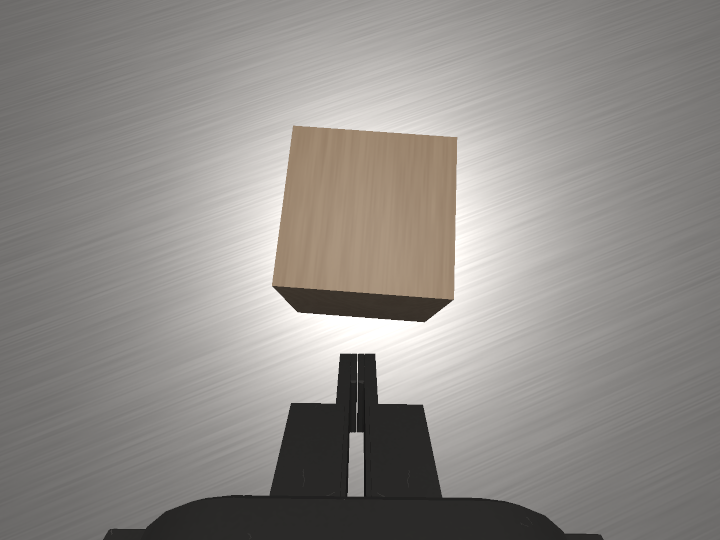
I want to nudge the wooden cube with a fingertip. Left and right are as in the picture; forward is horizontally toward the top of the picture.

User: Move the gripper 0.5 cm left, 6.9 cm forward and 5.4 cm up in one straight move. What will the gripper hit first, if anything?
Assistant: The wooden cube
